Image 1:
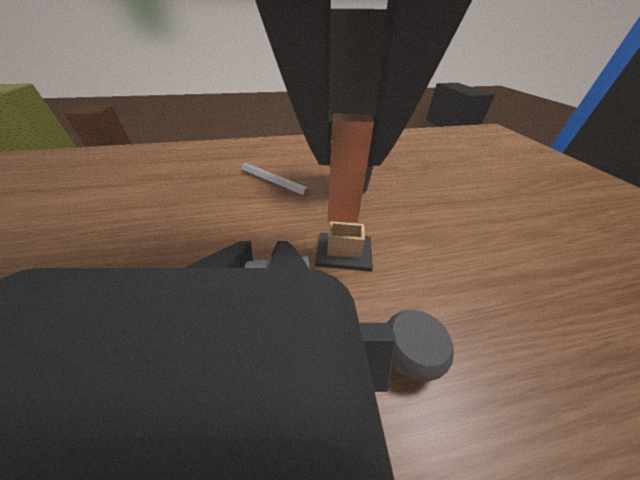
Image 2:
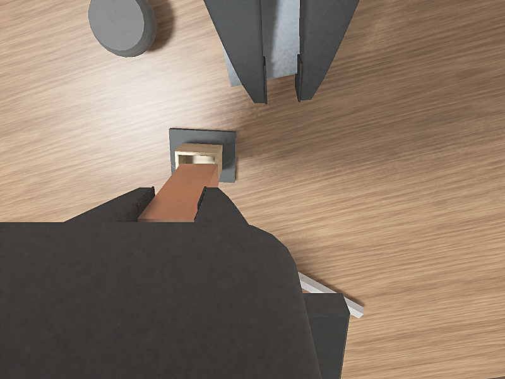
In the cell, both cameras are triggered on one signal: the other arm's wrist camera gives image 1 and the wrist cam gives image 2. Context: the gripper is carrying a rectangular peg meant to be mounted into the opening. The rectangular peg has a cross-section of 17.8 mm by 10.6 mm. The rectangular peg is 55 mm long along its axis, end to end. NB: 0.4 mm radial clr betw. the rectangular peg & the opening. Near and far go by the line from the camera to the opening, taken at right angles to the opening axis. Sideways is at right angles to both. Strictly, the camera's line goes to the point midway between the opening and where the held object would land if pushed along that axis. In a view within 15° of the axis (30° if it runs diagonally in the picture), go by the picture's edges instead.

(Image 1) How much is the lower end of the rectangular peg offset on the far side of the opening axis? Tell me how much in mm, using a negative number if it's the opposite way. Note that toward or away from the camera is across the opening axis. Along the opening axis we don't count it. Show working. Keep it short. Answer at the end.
Image 1: tip at (342, 216), opening at (346, 229)
Image 2: tip at (199, 174), opening at (196, 166)
Let g be the gap along the axis, d the offset away from image 1's camera, and s the offset to the right in image 1
s ≈ -3.6 mm
In image 1 it looks 7.7 mm out along the axis: 0.76 g + 0.65 d + 0.01 s = 7.7
In image 2 it looks 2.3 mm out along the axis: 0.38 g + 0.81 d + 0.44 s = 2.3
Solving: g = 10.2 mm, d = 0.0 mm
Final answer: 0.0

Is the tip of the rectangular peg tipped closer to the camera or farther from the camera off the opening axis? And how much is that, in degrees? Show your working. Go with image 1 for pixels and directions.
If it were straight, the rectangular peg would be seen about 53° from end-on
It's seen about 53° from end-on
Its rear end leans 53 - 53 = 0°
Final answer: 0°

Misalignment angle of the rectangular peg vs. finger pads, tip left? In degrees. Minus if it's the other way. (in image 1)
2

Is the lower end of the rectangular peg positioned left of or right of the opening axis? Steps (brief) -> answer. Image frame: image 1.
Tip at (342, 216), opening at (346, 229)
Gap along the axis ≈ 10.2 mm
Pushed straight in, it lands at (341, 229)
Its miss has a component of 5.6 px left
Scale that way ≈ 1.59 px/mm
Offset = 5.6 / 1.59 = 3.5 mm
Final answer: Left

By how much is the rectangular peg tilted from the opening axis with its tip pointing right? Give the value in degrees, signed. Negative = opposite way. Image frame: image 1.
0
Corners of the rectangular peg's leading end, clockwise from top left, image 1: (328, 210), (356, 212), (357, 222), (327, 221)
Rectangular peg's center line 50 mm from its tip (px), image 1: (351, 130)
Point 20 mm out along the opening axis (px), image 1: (350, 203)
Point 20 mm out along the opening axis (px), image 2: (188, 180)
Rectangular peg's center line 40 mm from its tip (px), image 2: (179, 211)
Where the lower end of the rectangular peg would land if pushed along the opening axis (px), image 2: (203, 167)

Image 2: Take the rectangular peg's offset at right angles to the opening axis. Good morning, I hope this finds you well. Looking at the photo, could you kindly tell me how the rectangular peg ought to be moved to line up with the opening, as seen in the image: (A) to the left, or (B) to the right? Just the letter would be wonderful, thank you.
A

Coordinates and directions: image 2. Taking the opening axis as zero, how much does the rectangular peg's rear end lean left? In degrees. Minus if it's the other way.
0
